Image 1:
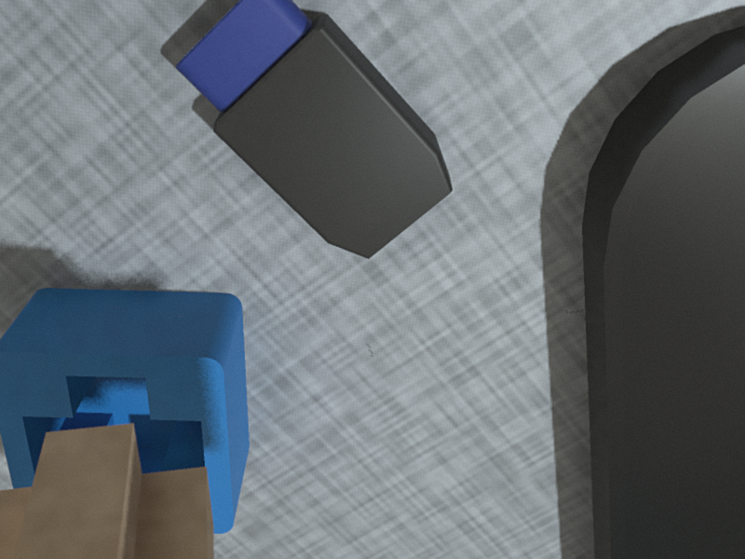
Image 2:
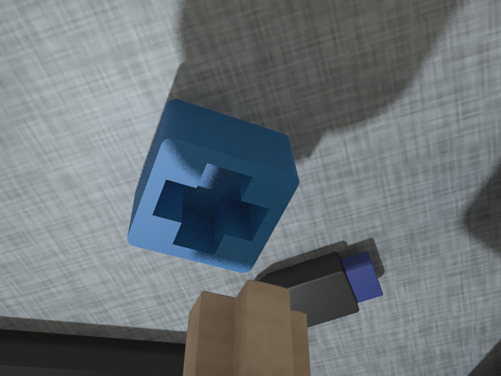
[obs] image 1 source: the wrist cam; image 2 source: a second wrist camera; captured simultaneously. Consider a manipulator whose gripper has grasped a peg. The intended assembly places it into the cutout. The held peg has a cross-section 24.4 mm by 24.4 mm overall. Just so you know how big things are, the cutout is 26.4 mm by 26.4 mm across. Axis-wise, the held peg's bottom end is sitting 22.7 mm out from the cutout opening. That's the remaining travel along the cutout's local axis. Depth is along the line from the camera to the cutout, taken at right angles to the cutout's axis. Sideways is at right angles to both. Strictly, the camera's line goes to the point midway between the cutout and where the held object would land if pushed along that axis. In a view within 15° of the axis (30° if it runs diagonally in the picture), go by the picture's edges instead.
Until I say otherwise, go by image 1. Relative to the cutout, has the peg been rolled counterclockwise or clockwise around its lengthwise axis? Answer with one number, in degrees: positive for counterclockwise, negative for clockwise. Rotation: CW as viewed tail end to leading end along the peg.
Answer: 1

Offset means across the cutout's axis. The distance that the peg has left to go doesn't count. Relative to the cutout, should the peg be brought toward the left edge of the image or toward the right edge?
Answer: It should be brought toward the left edge.

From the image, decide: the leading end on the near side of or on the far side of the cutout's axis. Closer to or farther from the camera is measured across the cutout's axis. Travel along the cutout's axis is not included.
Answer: near side

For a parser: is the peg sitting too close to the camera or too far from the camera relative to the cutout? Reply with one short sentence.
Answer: It is too close to the camera.
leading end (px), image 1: (107,502)
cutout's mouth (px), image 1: (116,449)
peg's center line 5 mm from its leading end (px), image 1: (102,533)
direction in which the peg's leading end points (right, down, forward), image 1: [-0.18, -0.47, 0.87]
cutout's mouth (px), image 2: (211,212)
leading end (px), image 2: (247,309)
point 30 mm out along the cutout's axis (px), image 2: (211,305)
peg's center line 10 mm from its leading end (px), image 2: (247,350)
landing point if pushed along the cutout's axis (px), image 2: (242,241)
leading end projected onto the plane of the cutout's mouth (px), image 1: (152,391)

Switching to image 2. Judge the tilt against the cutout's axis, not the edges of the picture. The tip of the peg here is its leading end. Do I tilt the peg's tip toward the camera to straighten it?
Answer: No.

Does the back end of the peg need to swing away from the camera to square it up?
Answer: No
